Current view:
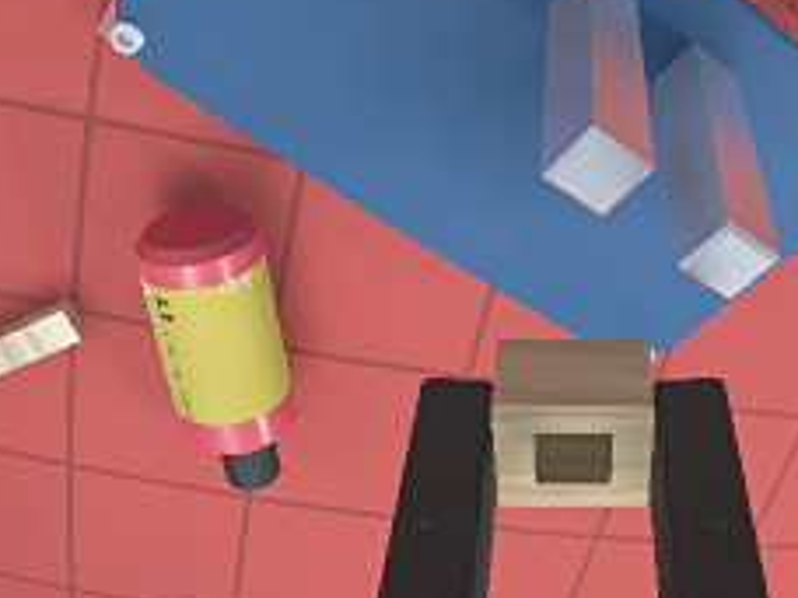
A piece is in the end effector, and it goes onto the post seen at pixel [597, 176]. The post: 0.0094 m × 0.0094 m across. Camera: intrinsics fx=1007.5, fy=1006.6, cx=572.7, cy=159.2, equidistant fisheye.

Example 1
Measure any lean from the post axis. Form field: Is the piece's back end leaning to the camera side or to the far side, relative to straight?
The back end leans 4° to the camera side.

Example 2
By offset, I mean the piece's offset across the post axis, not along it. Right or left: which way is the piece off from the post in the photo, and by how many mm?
Left, 3.4 mm

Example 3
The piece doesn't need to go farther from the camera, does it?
No, it doesn't.

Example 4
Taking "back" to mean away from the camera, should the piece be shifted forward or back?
forward
